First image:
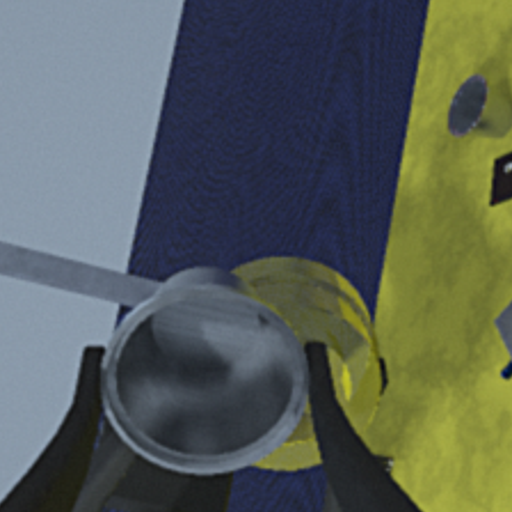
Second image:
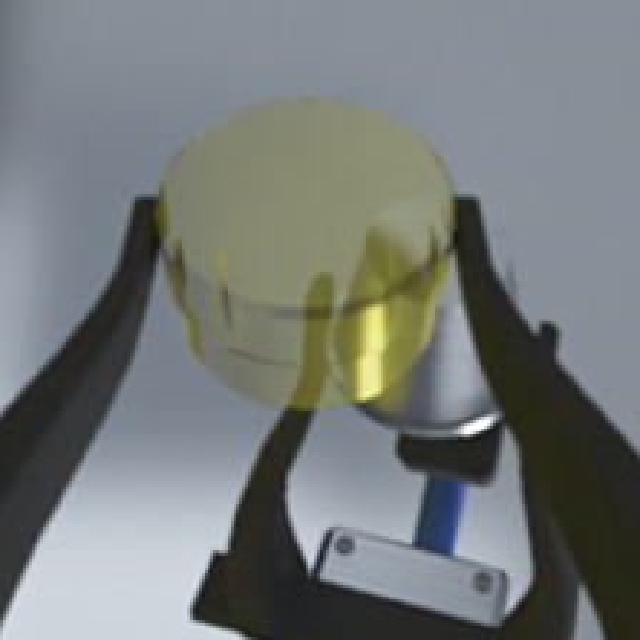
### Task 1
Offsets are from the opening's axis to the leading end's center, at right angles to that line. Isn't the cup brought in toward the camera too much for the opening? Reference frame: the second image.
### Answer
No
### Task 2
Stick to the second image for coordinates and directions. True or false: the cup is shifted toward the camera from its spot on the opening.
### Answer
False
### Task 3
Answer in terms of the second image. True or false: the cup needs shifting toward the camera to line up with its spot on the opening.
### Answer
True
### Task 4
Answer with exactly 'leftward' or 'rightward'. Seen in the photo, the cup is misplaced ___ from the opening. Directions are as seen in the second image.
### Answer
rightward
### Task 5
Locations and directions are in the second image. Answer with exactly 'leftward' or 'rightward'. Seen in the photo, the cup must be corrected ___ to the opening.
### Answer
leftward
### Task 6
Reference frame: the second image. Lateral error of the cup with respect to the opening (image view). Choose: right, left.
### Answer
Right
